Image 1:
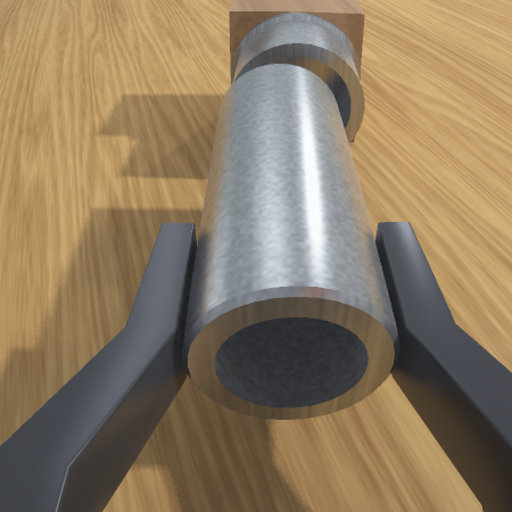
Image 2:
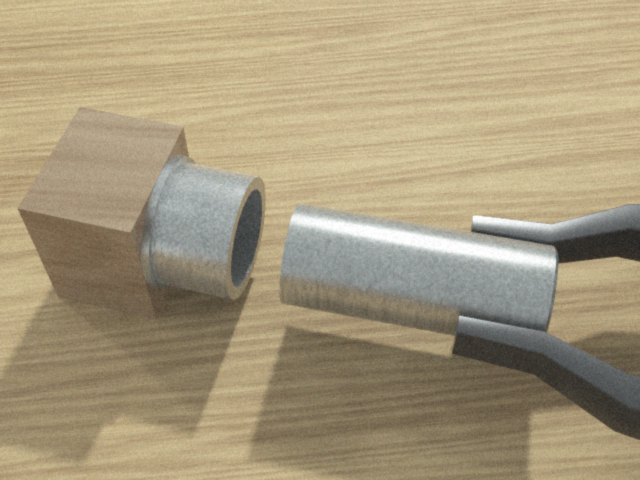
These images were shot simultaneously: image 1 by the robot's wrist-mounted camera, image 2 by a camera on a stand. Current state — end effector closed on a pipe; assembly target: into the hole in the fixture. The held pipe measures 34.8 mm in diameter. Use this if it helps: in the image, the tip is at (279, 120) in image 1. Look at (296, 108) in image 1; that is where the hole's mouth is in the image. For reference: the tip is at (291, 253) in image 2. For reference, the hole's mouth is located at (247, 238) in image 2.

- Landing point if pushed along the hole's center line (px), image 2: (241, 242)
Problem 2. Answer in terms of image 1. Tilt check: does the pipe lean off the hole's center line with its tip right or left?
Left
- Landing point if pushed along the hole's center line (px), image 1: (279, 94)
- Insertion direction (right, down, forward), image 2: [-0.97, -0.20, 0.16]
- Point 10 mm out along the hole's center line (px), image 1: (297, 121)
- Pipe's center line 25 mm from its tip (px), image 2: (364, 266)
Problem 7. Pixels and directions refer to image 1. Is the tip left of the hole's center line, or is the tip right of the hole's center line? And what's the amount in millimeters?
5.5 mm left
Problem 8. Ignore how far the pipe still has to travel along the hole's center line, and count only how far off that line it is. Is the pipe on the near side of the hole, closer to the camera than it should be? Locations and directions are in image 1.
Yes
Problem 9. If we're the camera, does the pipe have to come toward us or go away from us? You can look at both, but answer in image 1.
away from us
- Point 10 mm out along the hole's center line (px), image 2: (274, 243)
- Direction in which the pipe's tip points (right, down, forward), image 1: [0.00, -0.52, 0.85]
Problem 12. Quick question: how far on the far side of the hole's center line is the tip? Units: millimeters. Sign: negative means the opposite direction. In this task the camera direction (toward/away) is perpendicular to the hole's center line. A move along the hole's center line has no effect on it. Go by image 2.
-6.9
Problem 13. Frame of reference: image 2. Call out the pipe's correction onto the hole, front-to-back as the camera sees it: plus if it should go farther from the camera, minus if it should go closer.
+6.9 mm
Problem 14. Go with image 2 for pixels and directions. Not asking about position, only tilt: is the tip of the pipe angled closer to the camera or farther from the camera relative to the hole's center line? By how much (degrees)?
1° closer
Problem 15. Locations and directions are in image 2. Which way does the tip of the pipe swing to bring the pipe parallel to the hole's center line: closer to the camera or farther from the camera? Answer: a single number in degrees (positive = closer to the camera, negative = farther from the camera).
-1
